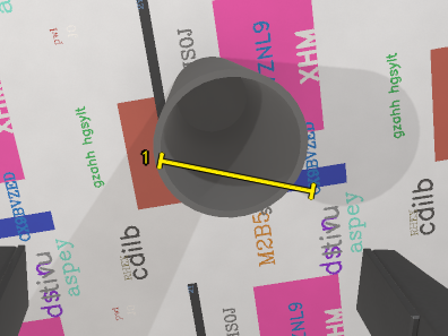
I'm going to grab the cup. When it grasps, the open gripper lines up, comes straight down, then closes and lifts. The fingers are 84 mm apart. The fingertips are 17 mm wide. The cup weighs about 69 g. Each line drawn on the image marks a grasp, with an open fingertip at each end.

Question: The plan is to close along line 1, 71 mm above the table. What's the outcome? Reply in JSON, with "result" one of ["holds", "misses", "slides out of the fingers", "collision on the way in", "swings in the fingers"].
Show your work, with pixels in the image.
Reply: Open fingertips: [160, 160] and [312, 191]
Way in: a finger hits the cup at [161, 178].
Answer: {"result": "collision on the way in"}
